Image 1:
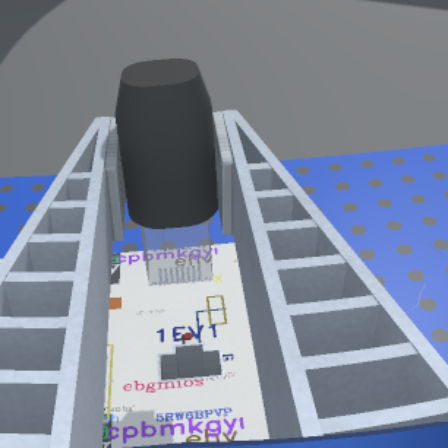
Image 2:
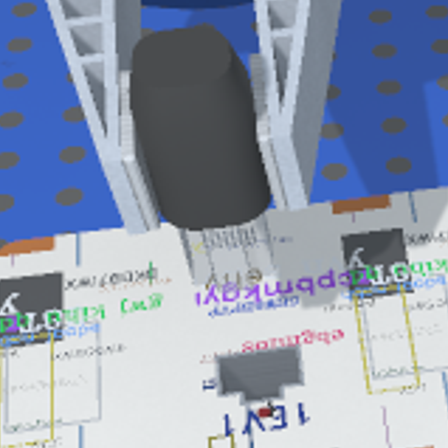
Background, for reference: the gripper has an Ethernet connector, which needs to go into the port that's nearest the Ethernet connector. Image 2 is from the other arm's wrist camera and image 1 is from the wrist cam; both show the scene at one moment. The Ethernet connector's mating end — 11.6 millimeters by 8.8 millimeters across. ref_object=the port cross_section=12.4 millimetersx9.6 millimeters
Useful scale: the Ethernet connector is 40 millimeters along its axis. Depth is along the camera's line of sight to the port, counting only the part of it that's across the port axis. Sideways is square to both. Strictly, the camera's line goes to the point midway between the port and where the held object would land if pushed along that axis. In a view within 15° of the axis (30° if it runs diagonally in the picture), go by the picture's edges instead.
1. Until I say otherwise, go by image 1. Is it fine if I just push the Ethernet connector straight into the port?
Yes. It's lined up and straight, so guide it straight in.
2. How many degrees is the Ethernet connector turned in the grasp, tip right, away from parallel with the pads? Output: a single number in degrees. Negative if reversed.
2
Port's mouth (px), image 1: (190, 365)
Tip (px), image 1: (180, 272)
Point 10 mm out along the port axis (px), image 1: (186, 331)
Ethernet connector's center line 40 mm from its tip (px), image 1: (159, 72)
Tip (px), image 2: (233, 264)
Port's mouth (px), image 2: (259, 370)
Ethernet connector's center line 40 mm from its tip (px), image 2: (181, 57)
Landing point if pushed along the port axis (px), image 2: (259, 370)
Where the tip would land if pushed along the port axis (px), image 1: (190, 365)
